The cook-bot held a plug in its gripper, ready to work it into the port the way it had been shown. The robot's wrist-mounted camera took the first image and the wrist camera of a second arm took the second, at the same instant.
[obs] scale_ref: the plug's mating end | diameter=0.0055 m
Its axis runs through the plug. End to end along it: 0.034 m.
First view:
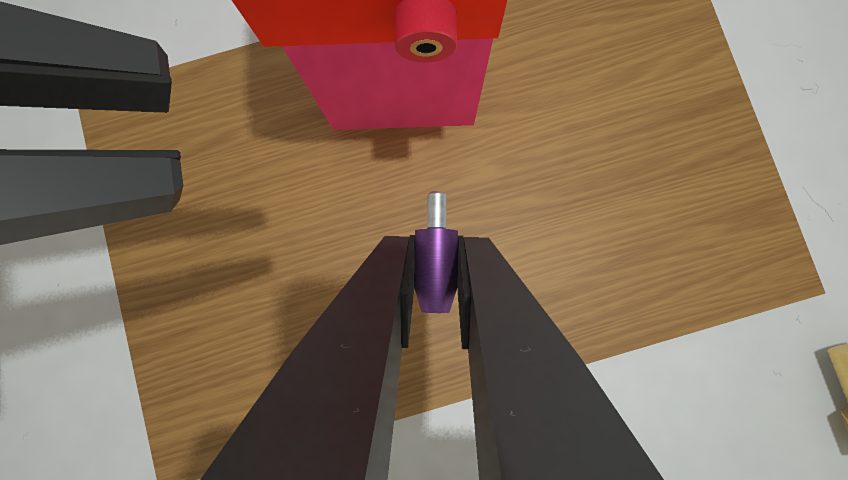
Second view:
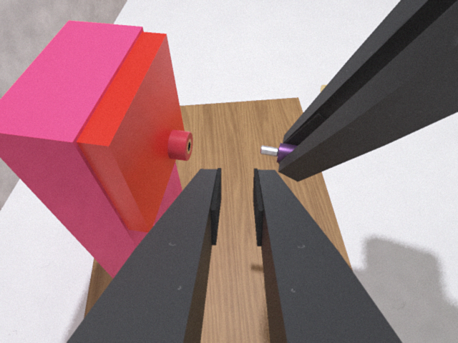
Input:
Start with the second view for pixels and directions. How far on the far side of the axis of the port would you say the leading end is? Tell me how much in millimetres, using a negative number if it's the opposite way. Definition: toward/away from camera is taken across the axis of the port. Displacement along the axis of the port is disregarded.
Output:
-1

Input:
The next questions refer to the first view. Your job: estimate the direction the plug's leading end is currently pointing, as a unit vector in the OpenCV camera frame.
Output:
[0.01, -1.00, 0.08]

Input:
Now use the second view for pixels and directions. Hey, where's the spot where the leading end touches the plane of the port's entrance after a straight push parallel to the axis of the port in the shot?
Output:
[189, 140]

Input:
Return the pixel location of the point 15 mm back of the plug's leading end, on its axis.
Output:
[284, 153]

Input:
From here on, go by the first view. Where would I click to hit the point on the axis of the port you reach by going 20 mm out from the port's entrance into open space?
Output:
[427, 112]

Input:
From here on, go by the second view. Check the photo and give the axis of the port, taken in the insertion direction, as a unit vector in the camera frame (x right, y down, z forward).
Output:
[-0.98, -0.13, 0.12]

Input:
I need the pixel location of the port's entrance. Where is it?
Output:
[189, 146]

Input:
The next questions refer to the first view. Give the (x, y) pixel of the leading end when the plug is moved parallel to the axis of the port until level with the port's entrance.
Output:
[432, 42]

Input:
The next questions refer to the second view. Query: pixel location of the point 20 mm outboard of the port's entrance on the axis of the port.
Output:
[220, 150]

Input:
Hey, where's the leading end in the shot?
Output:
[260, 149]

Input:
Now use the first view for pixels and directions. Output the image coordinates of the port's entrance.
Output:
[426, 48]

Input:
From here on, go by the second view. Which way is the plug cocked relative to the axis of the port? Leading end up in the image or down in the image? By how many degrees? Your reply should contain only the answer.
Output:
Up, 3°

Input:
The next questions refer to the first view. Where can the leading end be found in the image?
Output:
[437, 192]

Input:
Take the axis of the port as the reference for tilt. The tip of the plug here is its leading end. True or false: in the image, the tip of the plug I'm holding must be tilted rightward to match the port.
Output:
False
